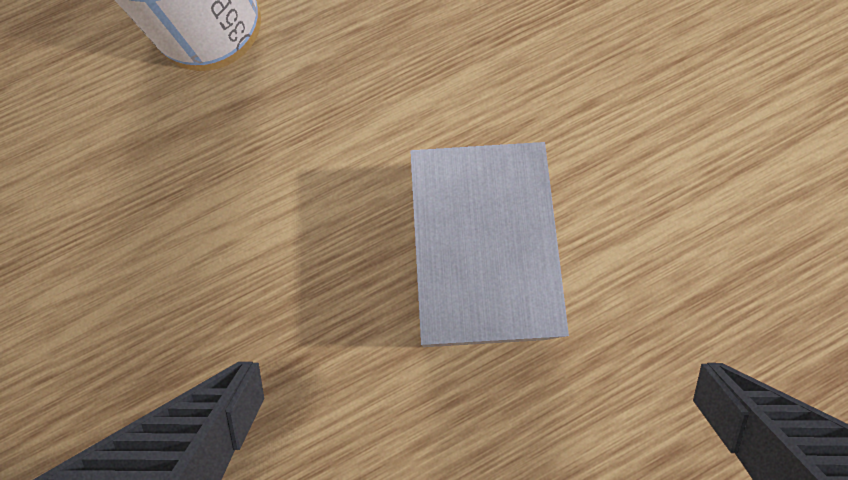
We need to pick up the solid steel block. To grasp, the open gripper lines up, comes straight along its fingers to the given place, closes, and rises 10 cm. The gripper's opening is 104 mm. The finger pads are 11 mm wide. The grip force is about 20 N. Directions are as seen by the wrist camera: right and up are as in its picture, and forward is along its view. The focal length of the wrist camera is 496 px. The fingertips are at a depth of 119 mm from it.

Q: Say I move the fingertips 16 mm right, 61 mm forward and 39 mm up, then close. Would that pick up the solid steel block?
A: Yes.
